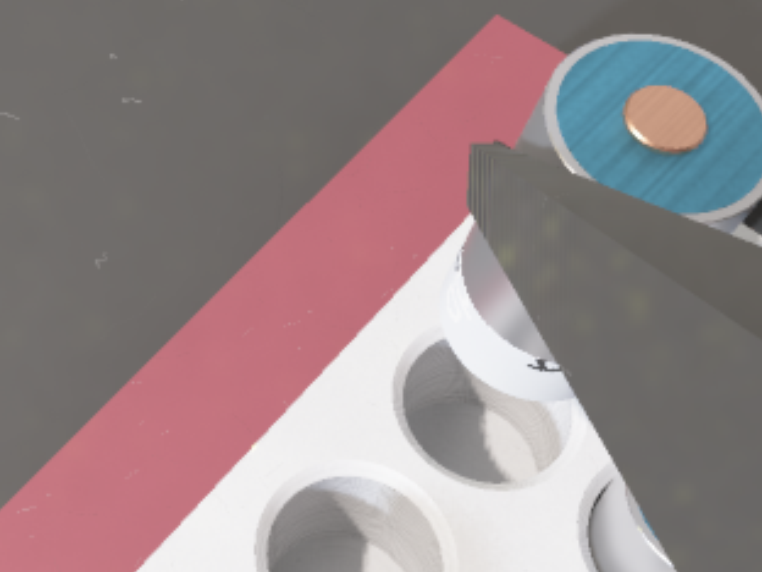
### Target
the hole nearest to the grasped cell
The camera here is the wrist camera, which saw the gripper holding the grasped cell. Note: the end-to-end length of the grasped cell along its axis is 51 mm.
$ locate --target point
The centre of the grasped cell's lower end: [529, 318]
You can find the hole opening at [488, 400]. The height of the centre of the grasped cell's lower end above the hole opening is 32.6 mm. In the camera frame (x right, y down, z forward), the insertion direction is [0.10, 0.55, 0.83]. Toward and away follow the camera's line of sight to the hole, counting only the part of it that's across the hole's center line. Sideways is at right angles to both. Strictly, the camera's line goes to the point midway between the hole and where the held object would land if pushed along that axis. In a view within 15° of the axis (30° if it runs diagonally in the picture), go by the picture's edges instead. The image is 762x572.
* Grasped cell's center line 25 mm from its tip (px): [587, 232]
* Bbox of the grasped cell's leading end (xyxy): [438, 239, 621, 402]
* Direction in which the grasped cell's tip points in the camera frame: [0.00, 0.53, 0.85]
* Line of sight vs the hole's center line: 26.6°
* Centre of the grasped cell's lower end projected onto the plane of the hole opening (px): [491, 411]
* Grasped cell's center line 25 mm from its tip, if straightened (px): [566, 227]
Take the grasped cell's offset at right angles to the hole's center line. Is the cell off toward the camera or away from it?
toward
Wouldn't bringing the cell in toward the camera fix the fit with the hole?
No
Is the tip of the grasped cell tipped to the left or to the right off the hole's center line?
Left
